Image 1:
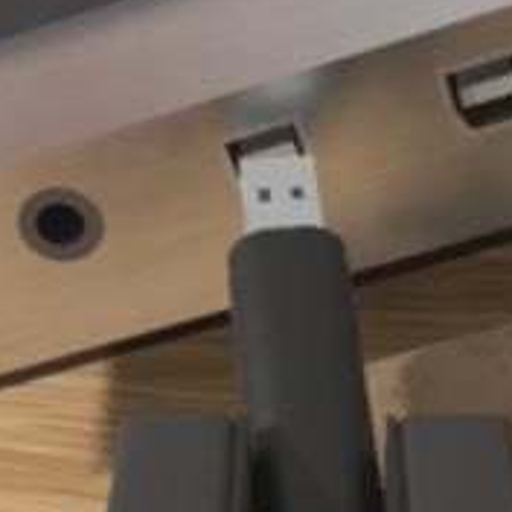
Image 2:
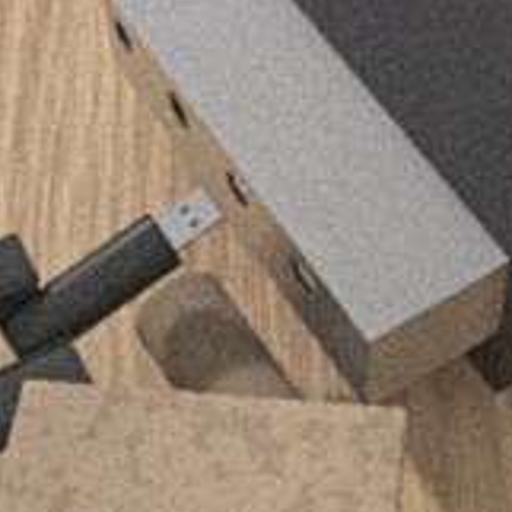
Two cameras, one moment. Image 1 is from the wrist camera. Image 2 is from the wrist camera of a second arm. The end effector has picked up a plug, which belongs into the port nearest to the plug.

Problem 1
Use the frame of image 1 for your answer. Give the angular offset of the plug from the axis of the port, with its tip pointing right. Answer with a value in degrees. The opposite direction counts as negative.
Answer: -5

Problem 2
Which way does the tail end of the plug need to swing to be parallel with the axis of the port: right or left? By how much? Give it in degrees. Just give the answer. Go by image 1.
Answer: left, 5°

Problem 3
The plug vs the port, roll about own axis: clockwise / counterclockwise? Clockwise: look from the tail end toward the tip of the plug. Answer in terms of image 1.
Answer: clockwise

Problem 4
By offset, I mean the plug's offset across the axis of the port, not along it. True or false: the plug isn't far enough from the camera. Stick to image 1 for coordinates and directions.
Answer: True

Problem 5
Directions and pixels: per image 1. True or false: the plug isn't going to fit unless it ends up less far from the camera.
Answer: False

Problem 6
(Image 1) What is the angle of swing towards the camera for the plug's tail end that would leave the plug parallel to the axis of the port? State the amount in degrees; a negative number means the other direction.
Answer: 15
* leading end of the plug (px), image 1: (276,179)
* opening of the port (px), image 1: (269,161)
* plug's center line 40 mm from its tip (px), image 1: (314,478)
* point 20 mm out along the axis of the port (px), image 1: (270,259)
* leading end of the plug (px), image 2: (214,204)
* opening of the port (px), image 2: (237,190)
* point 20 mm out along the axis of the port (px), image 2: (154,233)
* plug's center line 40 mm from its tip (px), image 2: (53,317)
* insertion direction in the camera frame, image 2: [0.82, -0.42, 0.39]
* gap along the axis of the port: 6.3 mm
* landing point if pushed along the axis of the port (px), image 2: (240,191)
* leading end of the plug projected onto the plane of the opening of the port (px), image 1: (275,150)

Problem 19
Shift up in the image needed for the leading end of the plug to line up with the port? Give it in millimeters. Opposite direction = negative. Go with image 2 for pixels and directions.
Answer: 0.3
